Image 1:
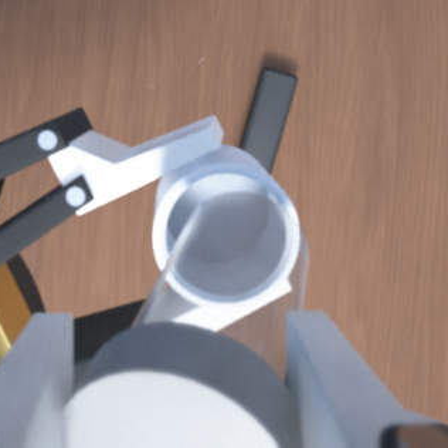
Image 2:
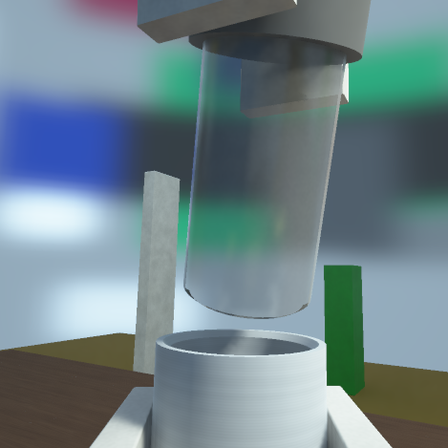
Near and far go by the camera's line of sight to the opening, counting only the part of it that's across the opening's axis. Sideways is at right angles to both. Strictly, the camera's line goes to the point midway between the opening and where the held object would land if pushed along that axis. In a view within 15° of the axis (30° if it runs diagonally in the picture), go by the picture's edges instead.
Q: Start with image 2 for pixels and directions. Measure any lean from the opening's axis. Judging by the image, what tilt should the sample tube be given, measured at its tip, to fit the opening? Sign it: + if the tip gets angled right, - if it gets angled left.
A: 5.2°
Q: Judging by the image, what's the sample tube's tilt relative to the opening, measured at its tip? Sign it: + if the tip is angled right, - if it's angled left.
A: -5.2°
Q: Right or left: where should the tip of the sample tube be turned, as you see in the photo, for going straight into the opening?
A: right
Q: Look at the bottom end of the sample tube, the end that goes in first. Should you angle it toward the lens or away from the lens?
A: toward
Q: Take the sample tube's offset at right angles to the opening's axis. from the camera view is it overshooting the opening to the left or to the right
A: to the right
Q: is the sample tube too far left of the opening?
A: no
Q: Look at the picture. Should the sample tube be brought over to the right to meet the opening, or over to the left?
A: left
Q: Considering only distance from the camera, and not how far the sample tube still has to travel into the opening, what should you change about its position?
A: Move it closer to the camera
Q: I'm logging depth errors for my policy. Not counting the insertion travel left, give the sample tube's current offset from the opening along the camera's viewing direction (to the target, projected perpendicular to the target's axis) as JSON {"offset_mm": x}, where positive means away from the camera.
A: {"offset_mm": 2.9}
